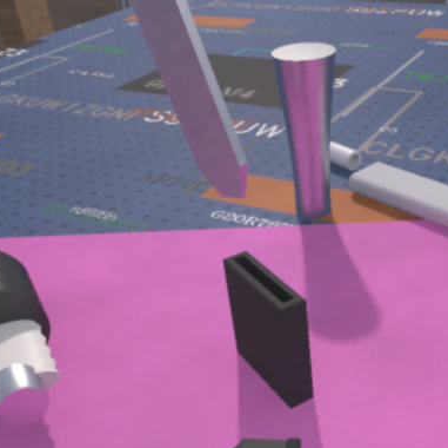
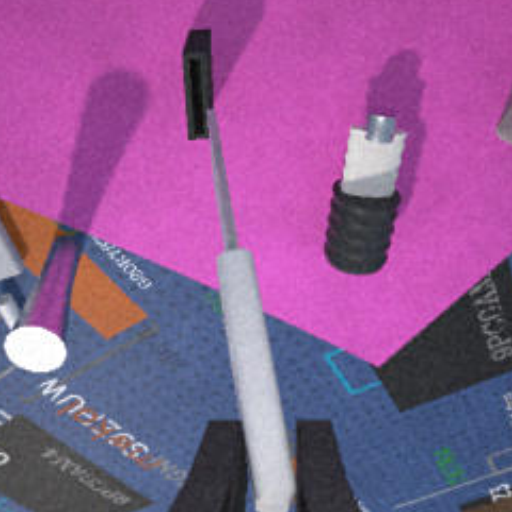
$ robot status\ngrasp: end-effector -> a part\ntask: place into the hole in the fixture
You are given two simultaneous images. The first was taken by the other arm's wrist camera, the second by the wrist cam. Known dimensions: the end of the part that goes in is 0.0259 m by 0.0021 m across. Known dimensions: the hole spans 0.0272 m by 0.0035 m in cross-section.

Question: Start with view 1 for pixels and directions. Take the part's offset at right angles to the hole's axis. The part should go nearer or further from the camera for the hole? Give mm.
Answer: Further, 2.5 mm.
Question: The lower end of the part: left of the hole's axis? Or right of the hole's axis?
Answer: left
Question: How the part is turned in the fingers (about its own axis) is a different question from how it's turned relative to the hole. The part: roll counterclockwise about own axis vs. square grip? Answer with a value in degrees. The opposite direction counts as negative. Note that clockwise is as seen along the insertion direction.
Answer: -3
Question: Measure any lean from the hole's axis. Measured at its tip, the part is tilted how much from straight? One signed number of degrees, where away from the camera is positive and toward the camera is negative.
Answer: -15°
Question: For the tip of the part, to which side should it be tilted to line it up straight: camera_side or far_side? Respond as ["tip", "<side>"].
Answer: ["tip", "far_side"]
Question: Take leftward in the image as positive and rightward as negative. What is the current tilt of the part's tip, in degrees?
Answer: -14°
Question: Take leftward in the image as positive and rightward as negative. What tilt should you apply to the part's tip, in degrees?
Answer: 14°
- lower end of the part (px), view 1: [233, 196]
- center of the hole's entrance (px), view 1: [262, 277]
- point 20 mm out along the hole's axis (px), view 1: [254, 210]
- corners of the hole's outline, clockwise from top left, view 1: [232, 259], [243, 255], [294, 298], [283, 303]
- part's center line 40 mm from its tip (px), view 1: [166, 28]
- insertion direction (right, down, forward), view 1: [0.06, 0.82, 0.57]
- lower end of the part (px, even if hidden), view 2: [210, 125]
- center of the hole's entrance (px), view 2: [196, 97]
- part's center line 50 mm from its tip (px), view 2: [233, 262]
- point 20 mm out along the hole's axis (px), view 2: [193, 120]
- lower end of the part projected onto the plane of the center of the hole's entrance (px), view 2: [213, 95]
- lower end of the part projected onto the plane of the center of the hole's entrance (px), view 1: [245, 284]
